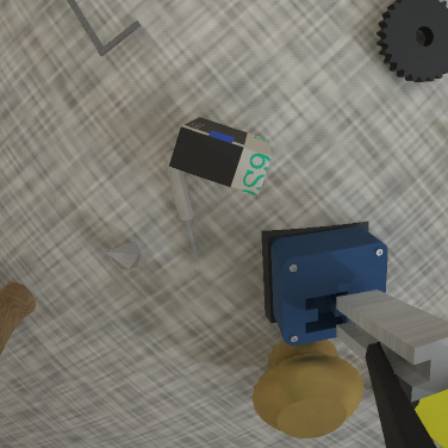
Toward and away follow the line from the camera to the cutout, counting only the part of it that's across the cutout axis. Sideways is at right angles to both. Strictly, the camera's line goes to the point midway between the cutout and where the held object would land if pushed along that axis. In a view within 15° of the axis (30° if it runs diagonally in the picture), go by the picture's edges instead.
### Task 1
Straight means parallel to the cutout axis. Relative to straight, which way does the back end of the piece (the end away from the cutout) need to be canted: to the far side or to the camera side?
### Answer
Far side

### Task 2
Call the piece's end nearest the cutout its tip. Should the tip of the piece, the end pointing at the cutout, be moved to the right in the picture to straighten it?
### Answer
Yes

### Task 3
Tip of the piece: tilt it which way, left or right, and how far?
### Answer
7.1° to the right

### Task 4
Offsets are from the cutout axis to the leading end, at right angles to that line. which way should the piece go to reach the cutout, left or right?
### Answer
left

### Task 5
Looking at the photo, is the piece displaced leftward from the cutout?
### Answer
No

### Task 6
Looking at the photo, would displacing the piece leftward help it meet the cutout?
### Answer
Yes
